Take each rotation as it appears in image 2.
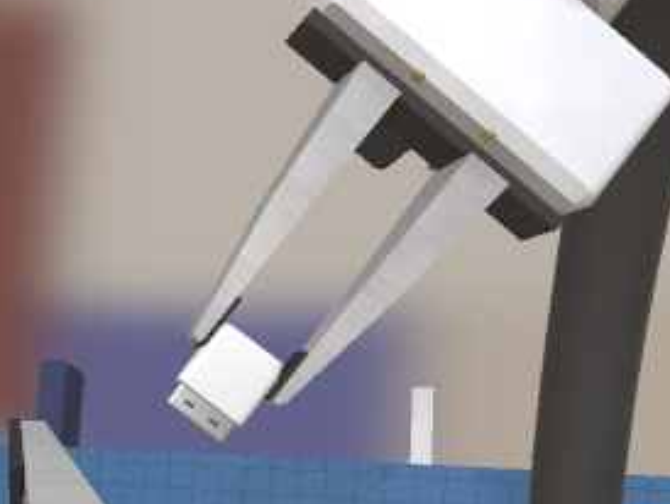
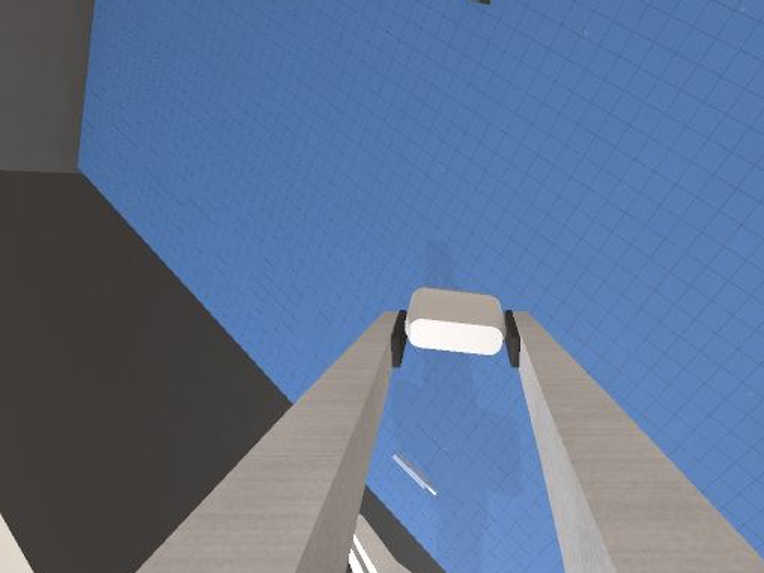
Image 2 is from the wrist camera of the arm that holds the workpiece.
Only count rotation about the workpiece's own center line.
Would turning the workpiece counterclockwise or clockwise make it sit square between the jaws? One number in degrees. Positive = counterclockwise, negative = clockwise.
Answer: 7
